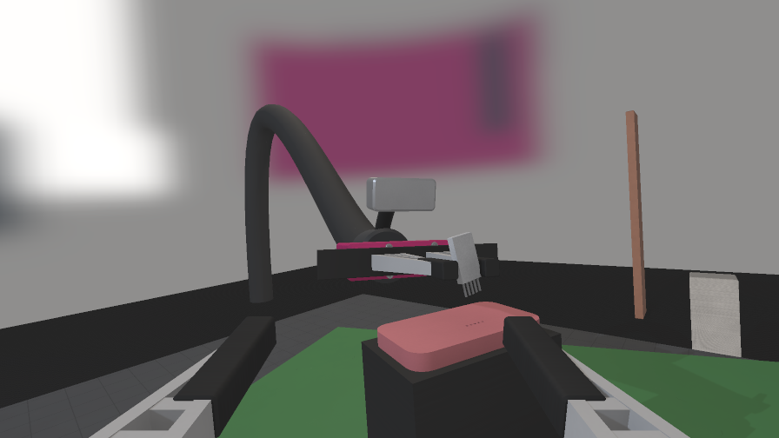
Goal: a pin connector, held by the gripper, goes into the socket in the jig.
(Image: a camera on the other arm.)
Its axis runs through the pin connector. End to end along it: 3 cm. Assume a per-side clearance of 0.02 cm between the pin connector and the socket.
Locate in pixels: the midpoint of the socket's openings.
(475, 323)

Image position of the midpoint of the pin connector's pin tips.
(473, 293)

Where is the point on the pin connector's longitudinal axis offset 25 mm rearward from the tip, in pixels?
(461, 244)

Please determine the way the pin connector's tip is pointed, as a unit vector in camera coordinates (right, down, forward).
[0.23, 0.97, -0.01]

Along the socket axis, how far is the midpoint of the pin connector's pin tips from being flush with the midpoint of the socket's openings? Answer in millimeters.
16.5 mm

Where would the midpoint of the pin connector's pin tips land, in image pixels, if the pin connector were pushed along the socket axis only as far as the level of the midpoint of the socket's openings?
(475, 327)

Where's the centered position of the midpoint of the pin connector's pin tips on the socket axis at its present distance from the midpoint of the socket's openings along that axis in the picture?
(473, 291)

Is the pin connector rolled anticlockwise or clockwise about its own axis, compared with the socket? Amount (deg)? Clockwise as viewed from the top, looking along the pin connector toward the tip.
Anticlockwise, 7.3 degrees

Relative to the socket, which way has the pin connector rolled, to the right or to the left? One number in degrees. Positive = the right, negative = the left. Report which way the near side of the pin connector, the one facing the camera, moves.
7.3

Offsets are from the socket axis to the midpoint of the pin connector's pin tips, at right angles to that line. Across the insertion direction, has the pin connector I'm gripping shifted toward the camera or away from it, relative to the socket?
It has shifted toward the camera.

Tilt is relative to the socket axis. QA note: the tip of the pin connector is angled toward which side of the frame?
Right

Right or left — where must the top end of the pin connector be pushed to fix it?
It must be pushed to the right.

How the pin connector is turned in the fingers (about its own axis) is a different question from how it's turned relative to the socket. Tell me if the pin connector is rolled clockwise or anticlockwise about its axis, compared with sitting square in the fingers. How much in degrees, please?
Anticlockwise, 16.9 degrees
